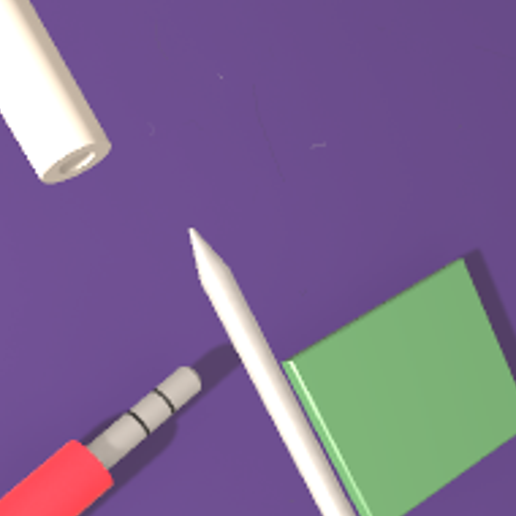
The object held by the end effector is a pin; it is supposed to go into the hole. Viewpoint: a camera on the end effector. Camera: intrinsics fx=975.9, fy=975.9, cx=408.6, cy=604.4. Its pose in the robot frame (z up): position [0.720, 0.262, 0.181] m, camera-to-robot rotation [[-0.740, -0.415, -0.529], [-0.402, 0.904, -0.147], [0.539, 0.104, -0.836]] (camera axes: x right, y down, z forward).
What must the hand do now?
Tilt the pin's tail end 3 degrees toward the viewer, pivoting on its tip. Shift the pin 5.8 mm to the left and 6.0 mm away from the viewer. Then guide it straight in.
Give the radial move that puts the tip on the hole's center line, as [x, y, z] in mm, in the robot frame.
[0.7, 3.1, -7.7]
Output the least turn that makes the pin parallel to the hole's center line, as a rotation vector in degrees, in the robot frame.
[2, 3, 0]
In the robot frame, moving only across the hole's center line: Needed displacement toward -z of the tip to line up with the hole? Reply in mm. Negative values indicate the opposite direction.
7.7
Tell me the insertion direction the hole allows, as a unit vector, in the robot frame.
[0.83, -0.54, -0.14]
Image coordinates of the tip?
(191,228)
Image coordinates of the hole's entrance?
(76,162)
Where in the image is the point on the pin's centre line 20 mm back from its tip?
(301,441)
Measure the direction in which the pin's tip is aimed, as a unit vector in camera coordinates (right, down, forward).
[-0.43, -0.85, -0.30]
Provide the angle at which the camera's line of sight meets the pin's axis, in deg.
84 degrees
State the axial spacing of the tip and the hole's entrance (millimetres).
10.2 mm
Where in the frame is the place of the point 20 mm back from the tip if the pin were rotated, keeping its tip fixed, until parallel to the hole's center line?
(308,439)
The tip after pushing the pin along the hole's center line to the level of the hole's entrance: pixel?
(125,111)
